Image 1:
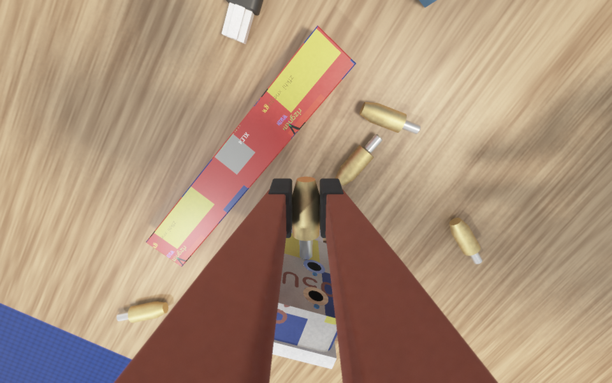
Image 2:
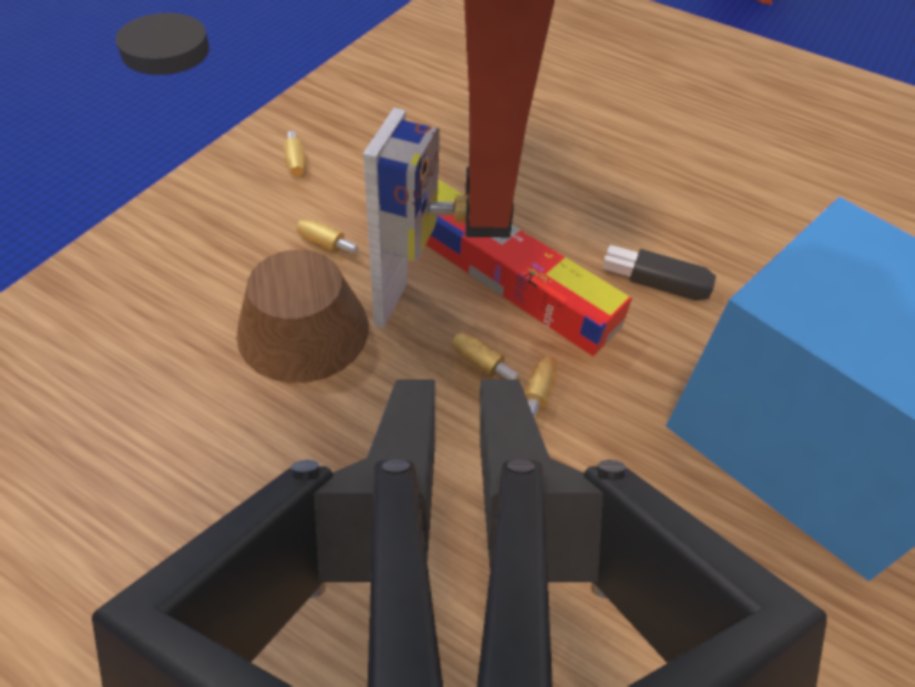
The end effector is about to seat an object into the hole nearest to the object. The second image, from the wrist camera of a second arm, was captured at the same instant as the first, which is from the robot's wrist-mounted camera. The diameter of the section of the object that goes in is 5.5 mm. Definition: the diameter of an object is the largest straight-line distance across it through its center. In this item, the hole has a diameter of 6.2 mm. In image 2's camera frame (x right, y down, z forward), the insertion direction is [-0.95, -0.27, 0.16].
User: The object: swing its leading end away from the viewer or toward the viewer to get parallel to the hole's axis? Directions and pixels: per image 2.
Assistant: Away

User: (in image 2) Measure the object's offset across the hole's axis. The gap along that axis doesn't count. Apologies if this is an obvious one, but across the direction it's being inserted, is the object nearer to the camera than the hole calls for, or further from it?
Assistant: further

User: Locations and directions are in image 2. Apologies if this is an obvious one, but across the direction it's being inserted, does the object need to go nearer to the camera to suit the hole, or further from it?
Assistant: nearer

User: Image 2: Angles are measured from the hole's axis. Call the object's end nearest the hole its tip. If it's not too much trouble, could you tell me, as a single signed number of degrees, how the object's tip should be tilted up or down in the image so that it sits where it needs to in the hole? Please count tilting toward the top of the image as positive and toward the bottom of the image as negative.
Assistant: +13°
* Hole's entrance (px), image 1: (314, 266)
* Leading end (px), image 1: (305, 257)
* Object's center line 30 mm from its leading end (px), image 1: (305, 191)
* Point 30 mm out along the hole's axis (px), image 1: (339, 202)
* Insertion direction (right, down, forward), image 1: [-0.31, 0.90, 0.30]
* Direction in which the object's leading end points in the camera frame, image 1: [0.00, 0.94, 0.34]
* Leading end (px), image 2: (428, 208)
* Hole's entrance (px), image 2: (423, 206)
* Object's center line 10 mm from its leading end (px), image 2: (452, 208)
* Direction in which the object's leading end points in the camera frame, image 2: [-1.00, -0.02, -0.01]
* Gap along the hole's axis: 1 mm
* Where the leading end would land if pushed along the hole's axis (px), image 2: (426, 207)
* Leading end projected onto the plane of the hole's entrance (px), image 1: (305, 258)
